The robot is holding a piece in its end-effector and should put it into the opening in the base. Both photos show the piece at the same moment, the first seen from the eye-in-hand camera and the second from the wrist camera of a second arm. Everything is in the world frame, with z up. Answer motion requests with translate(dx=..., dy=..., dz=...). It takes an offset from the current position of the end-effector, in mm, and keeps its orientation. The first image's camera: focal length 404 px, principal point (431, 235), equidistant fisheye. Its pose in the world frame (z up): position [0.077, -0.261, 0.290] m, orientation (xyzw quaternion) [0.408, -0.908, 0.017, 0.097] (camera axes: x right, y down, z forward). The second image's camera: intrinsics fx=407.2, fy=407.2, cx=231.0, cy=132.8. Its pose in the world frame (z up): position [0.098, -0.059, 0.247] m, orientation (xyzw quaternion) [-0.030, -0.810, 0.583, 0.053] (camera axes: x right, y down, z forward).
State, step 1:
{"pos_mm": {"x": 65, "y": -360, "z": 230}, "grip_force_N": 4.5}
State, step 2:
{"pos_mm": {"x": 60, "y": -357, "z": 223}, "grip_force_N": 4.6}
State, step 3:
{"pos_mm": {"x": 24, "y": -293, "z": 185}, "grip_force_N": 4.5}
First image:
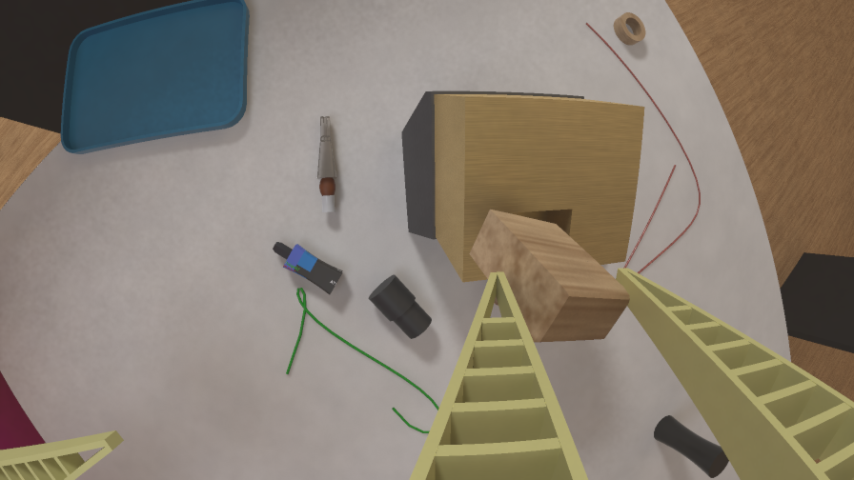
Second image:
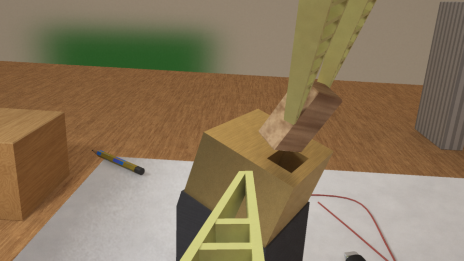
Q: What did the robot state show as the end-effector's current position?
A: {"x": 24, "y": -293, "z": 185}
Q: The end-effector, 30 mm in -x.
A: translate(dx=-30, dy=0, dz=0)
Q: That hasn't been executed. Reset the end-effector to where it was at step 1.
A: translate(dx=41, dy=-67, dz=45)
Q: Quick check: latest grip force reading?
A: 4.5 N
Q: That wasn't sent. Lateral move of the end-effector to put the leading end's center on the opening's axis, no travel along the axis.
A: translate(dx=-14, dy=-9, dz=-2)
